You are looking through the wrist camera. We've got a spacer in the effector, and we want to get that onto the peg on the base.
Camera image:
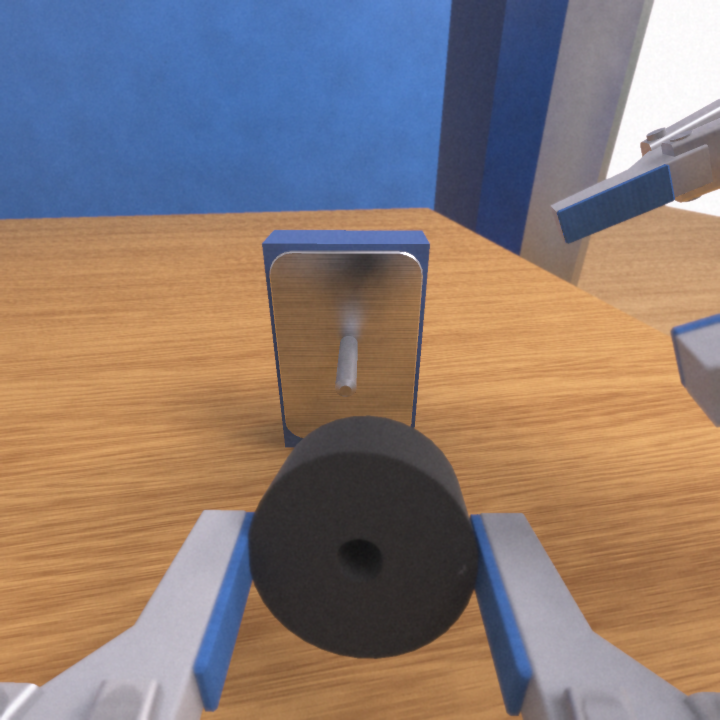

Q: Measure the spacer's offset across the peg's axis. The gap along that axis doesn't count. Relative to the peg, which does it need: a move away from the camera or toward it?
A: away

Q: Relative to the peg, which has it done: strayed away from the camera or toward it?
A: toward

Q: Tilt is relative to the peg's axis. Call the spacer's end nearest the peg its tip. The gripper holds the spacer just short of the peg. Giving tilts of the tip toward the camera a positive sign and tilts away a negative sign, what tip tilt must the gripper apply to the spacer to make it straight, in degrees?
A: +18°

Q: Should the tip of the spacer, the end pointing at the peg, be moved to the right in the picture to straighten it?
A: No

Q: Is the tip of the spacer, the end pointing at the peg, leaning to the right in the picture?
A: Yes
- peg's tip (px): (345, 390)
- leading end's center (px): (367, 503)
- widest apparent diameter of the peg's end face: 12 px
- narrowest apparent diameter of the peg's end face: 10 px
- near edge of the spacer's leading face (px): (373, 415)
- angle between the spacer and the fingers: 15 degrees
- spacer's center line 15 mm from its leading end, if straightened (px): (368, 572)
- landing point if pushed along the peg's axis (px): (366, 383)
